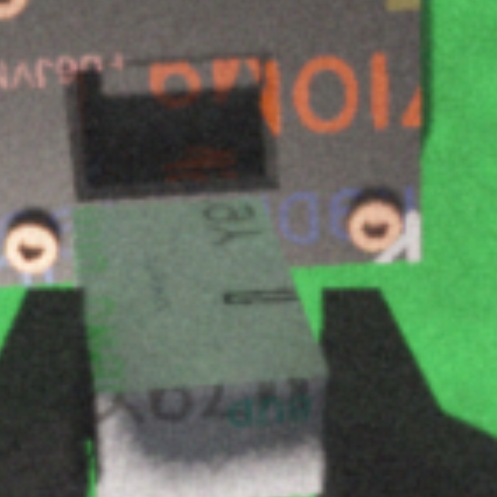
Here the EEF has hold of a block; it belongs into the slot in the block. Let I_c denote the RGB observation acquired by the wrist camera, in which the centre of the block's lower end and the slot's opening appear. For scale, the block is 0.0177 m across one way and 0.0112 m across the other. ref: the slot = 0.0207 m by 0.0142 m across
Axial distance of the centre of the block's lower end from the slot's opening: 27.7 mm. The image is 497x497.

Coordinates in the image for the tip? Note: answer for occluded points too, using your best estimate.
(166, 251)
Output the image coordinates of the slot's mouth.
(172, 128)
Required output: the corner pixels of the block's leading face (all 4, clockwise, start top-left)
(77, 210), (254, 199), (251, 291), (79, 302)
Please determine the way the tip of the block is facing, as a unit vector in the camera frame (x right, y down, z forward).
[-0.13, -0.43, 0.89]
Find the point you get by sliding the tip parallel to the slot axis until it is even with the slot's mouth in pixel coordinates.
(168, 141)
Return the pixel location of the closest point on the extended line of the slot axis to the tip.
(170, 236)
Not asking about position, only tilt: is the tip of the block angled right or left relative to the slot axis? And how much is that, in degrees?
Left, 8°
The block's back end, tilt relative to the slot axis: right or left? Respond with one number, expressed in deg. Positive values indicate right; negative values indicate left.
+8
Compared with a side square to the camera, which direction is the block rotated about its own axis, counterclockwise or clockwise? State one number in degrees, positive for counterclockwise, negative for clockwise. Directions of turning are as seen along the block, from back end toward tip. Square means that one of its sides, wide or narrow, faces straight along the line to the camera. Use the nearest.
-12
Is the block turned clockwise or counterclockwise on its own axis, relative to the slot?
Clockwise
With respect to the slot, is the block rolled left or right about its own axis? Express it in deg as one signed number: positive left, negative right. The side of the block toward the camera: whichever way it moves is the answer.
-4
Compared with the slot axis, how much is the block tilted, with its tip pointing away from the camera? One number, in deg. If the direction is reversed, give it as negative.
-4
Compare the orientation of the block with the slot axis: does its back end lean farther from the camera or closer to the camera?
Farther
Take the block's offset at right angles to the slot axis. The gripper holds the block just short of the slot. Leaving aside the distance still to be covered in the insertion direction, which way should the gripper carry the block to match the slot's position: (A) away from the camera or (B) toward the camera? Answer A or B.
B
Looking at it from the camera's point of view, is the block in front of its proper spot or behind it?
behind
